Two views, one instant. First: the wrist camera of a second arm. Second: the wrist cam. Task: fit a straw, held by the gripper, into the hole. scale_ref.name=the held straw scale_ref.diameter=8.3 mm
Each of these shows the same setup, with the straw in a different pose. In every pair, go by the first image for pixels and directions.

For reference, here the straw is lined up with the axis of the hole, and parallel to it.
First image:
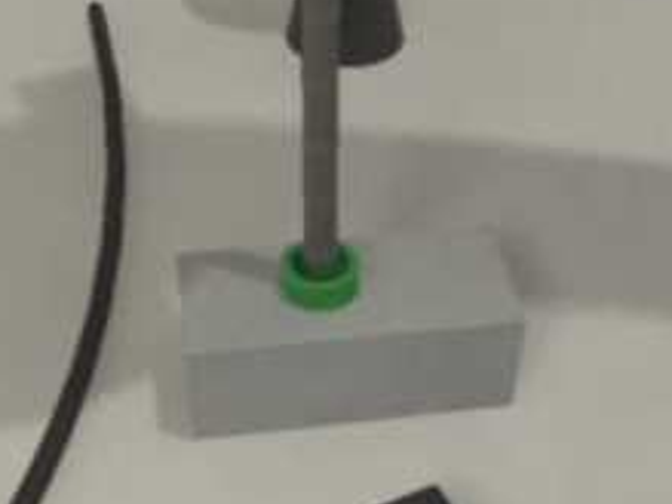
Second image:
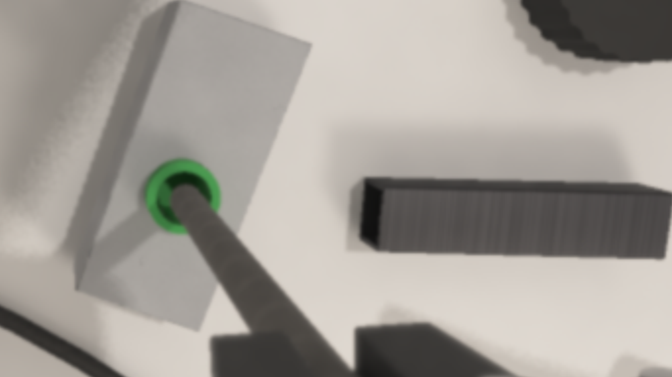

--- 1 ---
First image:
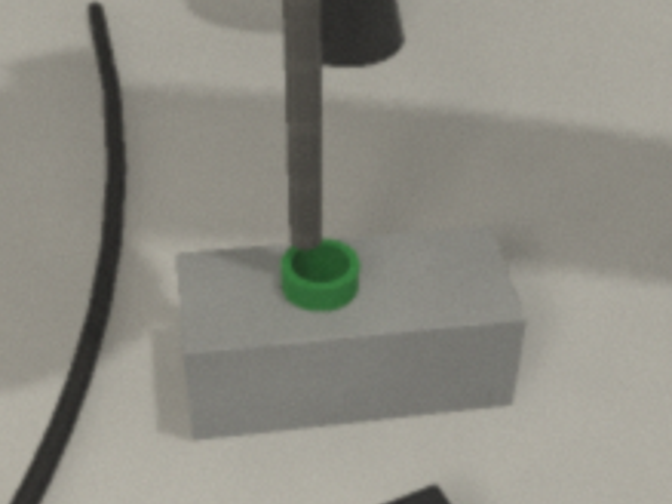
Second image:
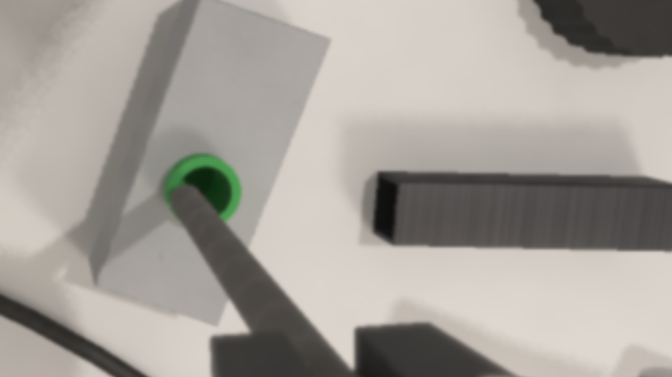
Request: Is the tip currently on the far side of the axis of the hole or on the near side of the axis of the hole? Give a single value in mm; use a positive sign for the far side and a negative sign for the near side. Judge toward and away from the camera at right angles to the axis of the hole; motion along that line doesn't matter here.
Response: 5

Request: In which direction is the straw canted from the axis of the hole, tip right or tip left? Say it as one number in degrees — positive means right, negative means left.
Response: 0

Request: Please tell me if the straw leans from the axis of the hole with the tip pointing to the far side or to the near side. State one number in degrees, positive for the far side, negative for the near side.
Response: -1
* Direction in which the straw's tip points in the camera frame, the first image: [-0.03, 0.75, 0.66]

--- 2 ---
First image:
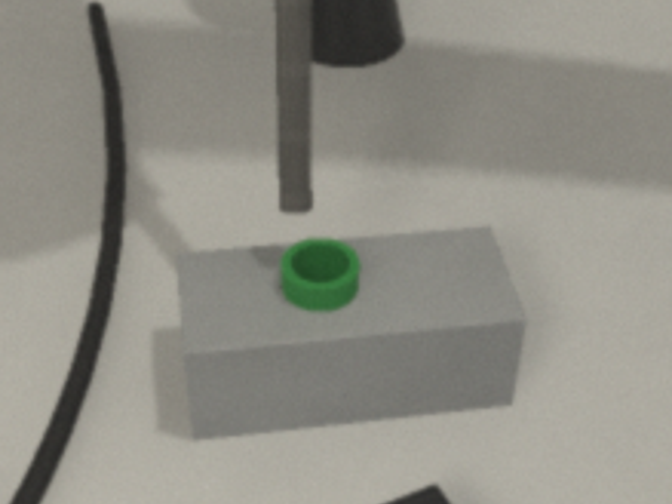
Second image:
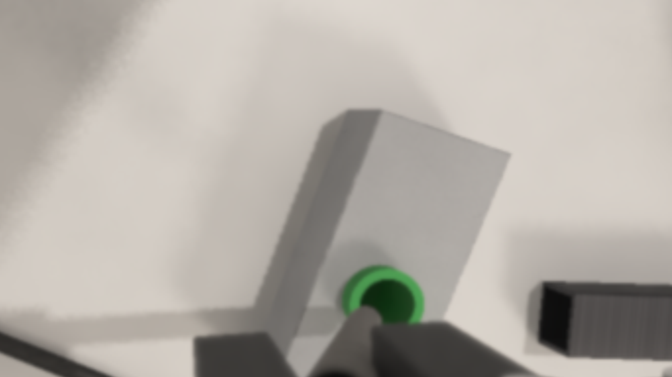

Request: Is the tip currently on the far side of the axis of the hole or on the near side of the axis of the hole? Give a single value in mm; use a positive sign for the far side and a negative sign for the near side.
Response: 8

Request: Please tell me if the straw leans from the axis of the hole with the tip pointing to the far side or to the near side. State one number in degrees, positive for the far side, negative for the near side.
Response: -20
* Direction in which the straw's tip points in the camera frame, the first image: [-0.02, 0.92, 0.39]

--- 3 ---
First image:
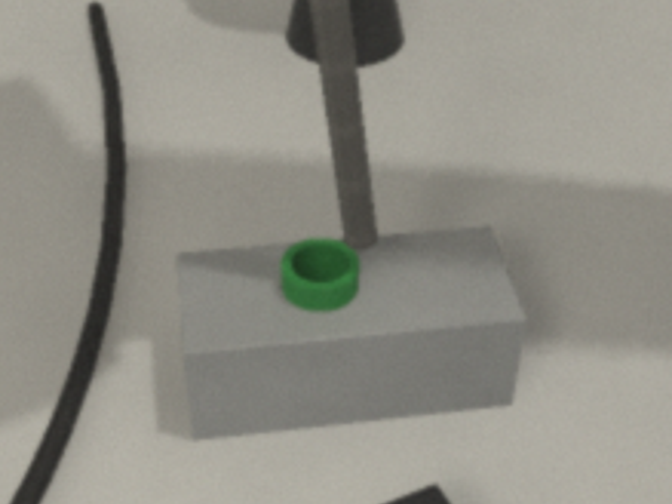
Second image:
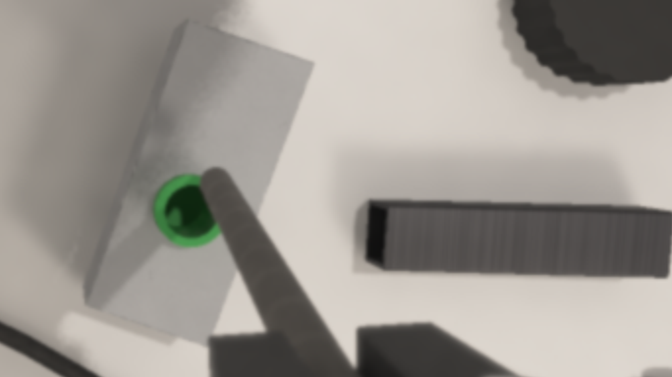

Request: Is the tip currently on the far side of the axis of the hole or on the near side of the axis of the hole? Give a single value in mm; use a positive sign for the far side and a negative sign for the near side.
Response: 0

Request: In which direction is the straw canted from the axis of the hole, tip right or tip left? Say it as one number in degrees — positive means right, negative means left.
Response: 7

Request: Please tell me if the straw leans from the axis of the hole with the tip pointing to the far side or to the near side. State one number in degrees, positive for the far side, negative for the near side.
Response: 1
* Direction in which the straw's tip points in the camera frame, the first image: [0.09, 0.72, 0.69]

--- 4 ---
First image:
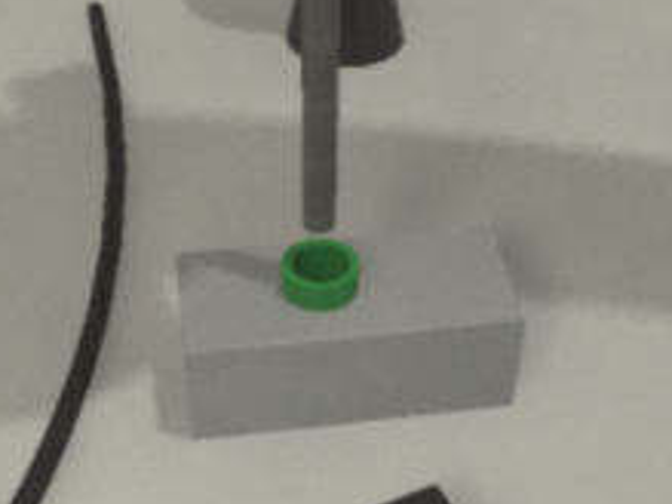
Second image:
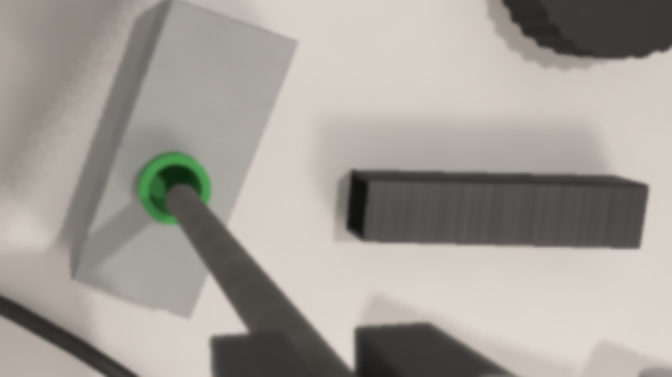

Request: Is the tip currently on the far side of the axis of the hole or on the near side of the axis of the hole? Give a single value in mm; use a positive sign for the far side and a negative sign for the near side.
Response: 0

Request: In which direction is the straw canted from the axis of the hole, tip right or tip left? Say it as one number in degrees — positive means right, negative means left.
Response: 0

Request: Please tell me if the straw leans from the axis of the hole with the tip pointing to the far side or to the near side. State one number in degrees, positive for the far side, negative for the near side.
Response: 0
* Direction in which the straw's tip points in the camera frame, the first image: [-0.04, 0.73, 0.68]
